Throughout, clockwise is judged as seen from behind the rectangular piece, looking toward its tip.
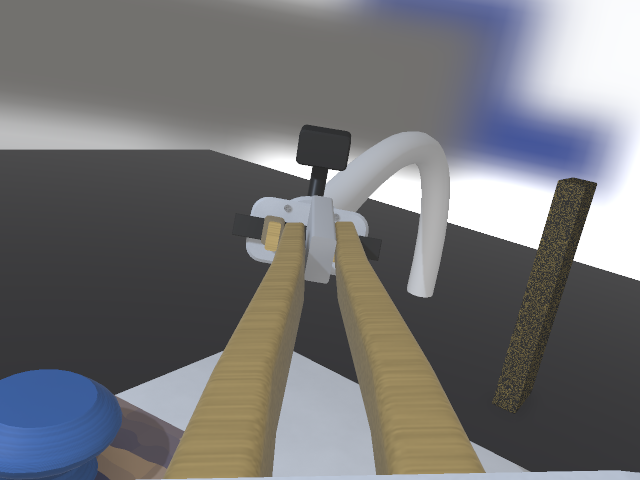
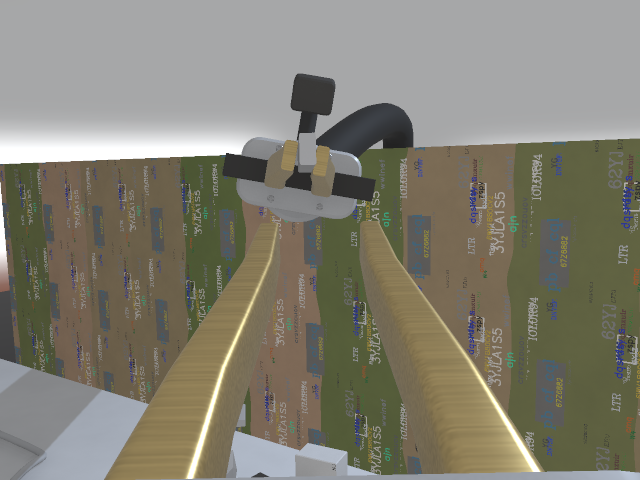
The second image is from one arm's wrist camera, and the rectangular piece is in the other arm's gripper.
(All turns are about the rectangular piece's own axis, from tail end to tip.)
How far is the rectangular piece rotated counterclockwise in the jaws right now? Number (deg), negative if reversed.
-11
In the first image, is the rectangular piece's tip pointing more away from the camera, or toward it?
Away
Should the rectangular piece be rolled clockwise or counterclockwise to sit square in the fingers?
Counterclockwise
